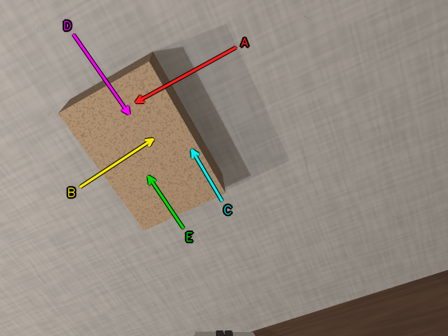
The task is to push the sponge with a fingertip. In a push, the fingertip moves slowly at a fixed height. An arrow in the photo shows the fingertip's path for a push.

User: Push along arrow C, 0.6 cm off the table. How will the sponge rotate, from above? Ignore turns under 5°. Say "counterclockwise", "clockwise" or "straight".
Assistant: counterclockwise
